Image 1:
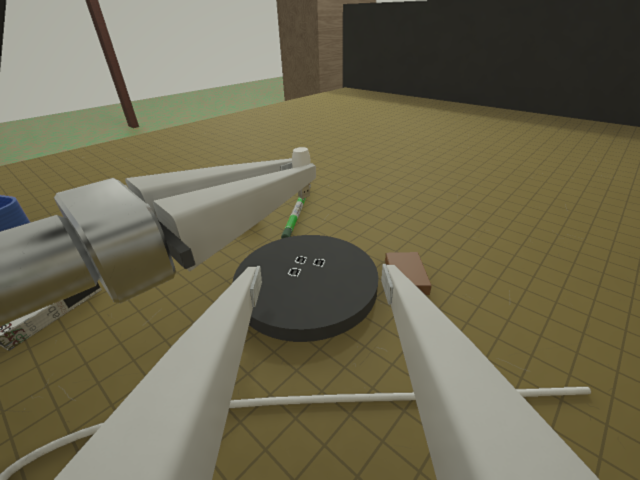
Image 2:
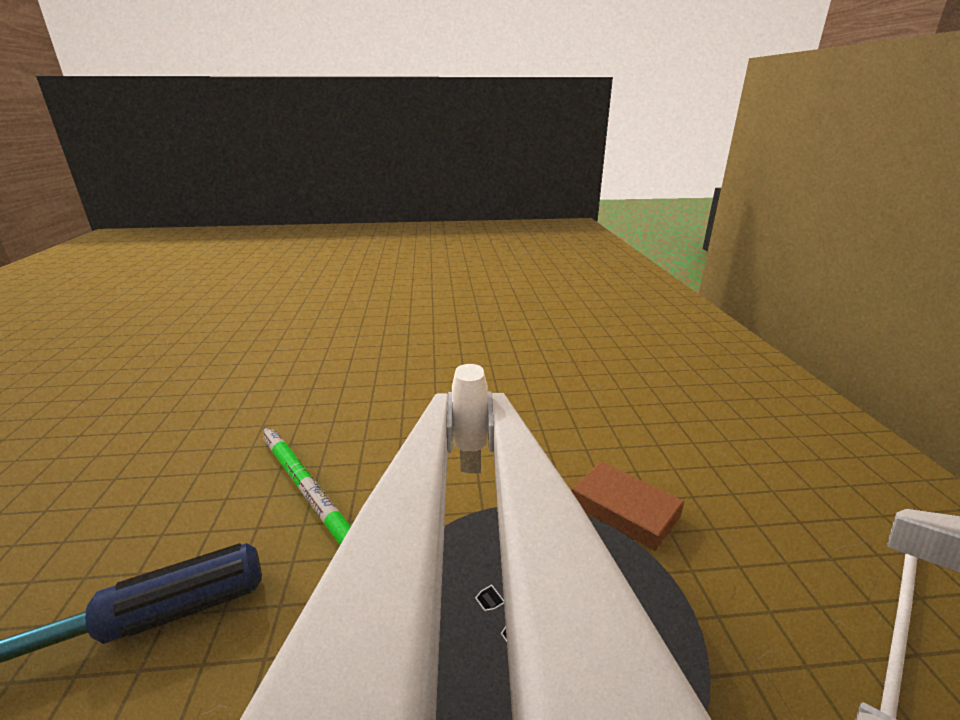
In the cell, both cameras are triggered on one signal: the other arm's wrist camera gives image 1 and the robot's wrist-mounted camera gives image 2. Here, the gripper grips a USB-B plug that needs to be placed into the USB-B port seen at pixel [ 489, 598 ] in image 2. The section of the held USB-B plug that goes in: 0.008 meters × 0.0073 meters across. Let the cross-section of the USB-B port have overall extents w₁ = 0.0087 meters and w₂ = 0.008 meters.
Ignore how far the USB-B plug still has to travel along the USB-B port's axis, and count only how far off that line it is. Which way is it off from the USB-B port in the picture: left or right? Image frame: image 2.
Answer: Left

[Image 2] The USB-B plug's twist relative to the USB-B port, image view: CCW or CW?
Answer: CW

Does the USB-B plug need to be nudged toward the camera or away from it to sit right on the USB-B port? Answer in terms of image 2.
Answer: Toward it

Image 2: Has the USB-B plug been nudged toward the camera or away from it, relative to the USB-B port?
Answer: Away from it
